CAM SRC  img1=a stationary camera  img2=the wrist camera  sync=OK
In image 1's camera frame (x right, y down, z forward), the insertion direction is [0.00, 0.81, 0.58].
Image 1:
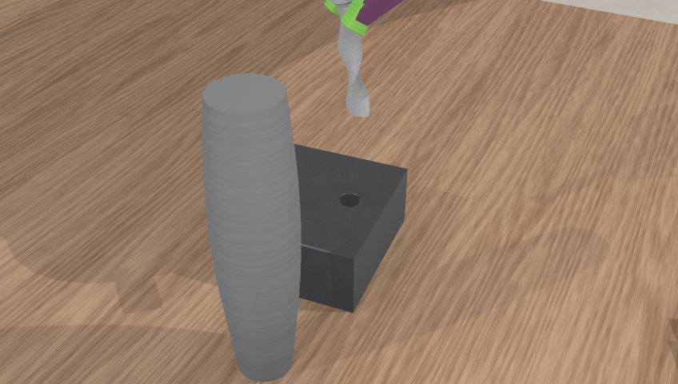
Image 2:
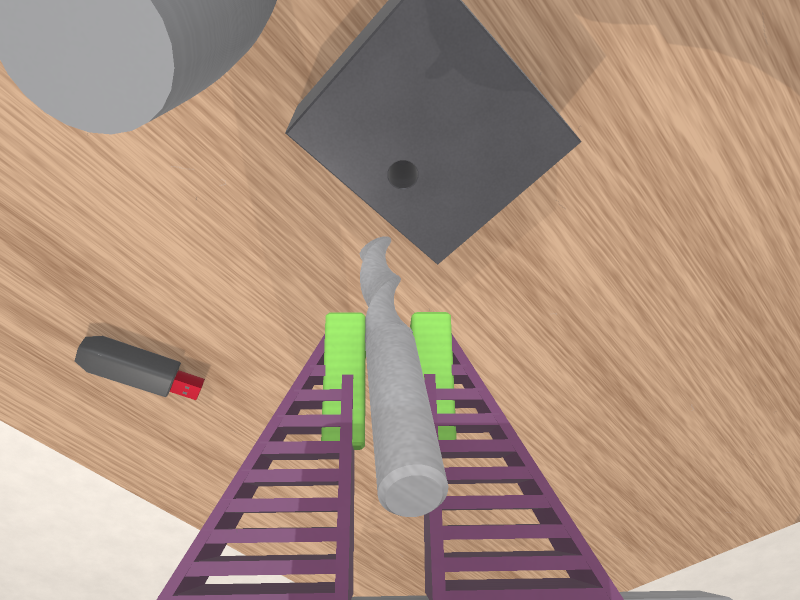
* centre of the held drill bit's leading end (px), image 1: [359, 113]
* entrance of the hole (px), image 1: [349, 199]
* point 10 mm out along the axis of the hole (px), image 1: [349, 179]
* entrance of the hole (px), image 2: [402, 174]
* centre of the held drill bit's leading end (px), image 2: [375, 247]
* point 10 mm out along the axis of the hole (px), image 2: [403, 188]
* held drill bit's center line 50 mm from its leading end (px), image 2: [393, 363]
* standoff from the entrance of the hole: 44.6 mm
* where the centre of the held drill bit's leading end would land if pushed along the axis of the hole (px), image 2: [378, 175]
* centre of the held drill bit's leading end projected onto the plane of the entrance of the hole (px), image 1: [357, 209]
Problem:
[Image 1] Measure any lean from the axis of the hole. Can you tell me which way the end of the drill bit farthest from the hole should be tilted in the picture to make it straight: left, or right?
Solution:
Right
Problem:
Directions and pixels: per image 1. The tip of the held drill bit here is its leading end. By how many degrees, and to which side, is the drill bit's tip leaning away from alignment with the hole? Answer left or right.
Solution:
7.9 degrees, right
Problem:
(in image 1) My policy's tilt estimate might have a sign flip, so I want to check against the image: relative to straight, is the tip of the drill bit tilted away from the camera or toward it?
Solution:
The tip is tilted toward the camera.
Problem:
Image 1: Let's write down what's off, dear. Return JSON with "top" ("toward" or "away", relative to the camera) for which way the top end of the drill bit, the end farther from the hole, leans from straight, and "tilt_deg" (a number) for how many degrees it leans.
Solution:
{"top": "away", "tilt_deg": 1.6}
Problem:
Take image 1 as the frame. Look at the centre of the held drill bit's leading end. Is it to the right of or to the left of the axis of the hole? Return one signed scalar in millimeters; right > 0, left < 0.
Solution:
3.3
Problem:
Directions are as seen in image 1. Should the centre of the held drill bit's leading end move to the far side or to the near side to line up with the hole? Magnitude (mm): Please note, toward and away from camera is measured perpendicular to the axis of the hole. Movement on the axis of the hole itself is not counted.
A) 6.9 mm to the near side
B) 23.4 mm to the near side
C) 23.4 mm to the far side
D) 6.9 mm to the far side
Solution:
D
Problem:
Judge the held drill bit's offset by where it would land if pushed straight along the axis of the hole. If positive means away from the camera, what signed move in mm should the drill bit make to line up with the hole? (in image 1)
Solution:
+6.9 mm
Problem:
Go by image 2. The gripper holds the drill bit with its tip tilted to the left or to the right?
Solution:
The tip is tilted to the left.
